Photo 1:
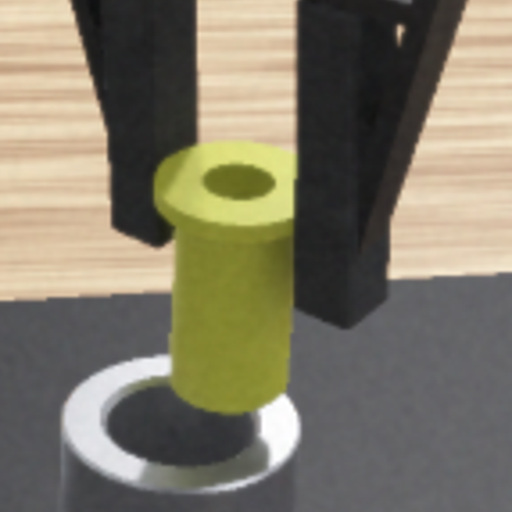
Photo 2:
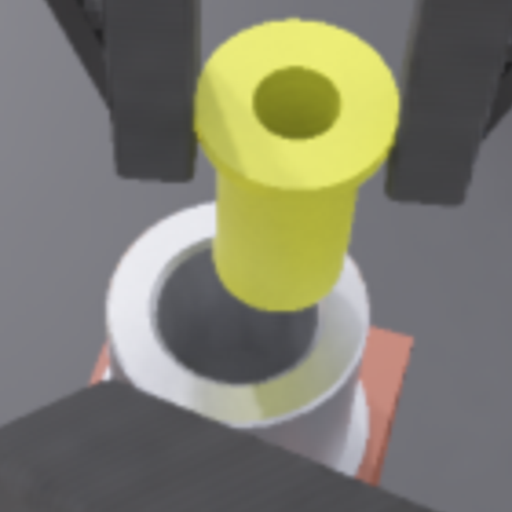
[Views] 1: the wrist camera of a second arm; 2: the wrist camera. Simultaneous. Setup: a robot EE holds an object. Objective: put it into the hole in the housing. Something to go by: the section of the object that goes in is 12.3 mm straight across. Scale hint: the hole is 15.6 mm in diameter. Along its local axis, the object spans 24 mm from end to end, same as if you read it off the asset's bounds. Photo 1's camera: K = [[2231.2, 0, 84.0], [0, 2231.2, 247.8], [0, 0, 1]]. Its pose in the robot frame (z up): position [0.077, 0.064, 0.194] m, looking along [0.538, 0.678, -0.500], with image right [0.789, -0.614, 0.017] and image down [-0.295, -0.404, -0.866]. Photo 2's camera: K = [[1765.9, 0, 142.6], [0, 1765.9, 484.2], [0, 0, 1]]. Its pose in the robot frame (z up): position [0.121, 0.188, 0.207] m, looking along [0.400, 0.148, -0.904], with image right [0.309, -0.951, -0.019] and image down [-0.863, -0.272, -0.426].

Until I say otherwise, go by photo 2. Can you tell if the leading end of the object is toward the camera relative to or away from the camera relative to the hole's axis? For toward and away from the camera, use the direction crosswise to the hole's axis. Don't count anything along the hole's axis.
Away
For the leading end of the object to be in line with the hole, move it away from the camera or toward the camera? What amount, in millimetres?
Toward, 3.2 mm
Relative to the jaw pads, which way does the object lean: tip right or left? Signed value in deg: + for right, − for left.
-1
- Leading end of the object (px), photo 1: (228, 378)
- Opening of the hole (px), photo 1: (180, 419)
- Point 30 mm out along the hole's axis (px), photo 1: (192, 166)
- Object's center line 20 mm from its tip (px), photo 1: (237, 212)
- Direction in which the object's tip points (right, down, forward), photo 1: [-0.01, 0.85, 0.52]
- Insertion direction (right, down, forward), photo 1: [-0.02, 0.87, 0.50]
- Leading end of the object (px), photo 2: (279, 254)
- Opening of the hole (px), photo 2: (237, 308)
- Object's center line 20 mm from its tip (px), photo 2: (293, 128)
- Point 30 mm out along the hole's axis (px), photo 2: (248, 114)
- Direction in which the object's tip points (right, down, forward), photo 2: [0.01, 0.40, 0.92]
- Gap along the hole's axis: 5.0 mm
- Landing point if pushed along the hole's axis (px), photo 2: (276, 282)
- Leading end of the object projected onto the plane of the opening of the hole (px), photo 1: (226, 418)
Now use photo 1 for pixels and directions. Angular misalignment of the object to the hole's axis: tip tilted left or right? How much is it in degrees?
0°
